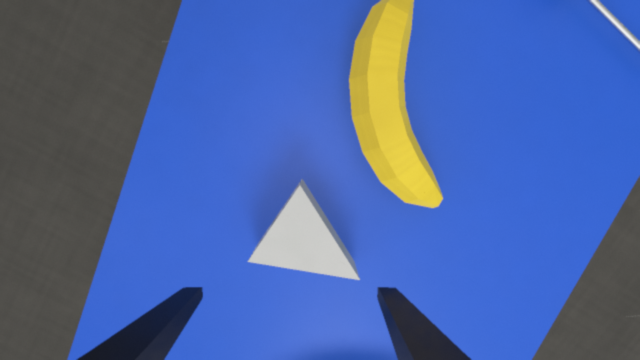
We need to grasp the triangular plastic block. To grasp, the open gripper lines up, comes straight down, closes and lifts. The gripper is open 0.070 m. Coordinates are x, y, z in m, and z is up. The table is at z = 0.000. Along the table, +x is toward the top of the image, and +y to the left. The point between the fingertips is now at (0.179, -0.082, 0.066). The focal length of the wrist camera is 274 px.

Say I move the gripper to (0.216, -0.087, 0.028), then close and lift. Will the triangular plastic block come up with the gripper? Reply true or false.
false

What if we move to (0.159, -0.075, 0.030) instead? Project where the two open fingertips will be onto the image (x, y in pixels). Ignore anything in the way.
(219, 291) and (348, 291)

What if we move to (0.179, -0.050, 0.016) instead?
(182, 245) and (303, 245)

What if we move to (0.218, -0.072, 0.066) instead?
(169, 197) and (354, 198)

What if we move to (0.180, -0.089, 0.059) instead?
(226, 282) and (391, 282)

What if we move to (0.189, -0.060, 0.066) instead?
(145, 269) and (323, 269)

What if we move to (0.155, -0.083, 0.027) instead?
(235, 293) and (362, 293)

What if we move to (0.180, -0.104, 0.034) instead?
(270, 257) and (405, 257)
